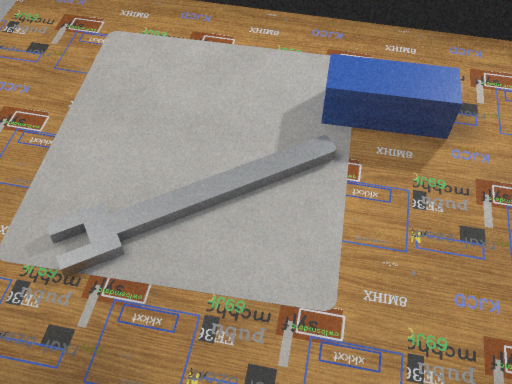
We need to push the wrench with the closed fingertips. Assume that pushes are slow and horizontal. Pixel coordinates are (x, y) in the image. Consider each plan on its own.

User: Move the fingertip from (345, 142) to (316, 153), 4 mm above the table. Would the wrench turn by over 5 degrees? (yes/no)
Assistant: no

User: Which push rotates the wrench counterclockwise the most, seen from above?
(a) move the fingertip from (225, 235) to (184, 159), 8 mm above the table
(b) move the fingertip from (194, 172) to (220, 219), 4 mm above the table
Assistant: (a)

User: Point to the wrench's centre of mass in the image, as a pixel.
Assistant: (190, 199)

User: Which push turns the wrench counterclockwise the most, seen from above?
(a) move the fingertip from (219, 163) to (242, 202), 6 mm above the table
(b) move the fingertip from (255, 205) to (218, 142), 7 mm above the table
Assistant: (b)
